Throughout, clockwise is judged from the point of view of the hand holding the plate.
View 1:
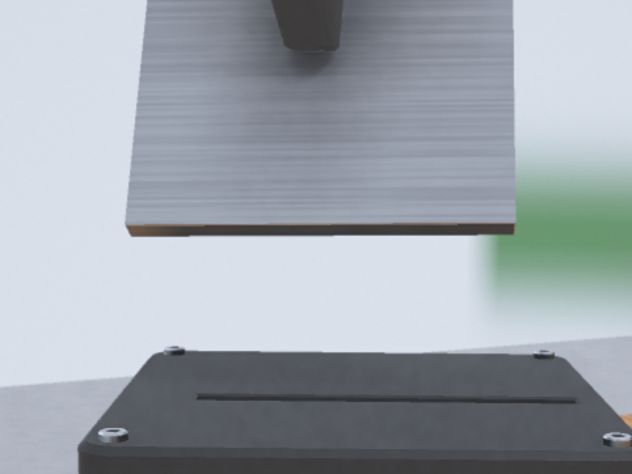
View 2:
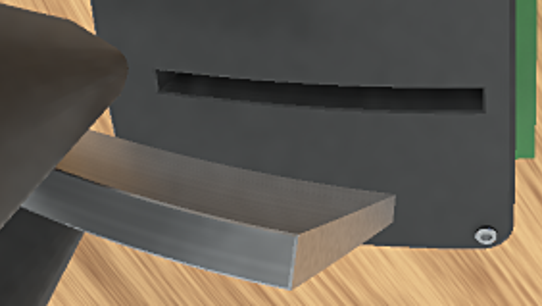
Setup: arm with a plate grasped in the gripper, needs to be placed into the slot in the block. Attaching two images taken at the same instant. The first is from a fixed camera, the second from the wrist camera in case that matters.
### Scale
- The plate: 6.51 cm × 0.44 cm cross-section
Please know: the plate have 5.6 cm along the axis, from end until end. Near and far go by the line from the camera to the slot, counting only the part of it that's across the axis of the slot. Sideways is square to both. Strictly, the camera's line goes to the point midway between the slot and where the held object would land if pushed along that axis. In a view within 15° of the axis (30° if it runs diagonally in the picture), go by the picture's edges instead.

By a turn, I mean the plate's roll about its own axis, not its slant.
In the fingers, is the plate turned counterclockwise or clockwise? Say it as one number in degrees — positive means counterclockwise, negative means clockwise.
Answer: 23
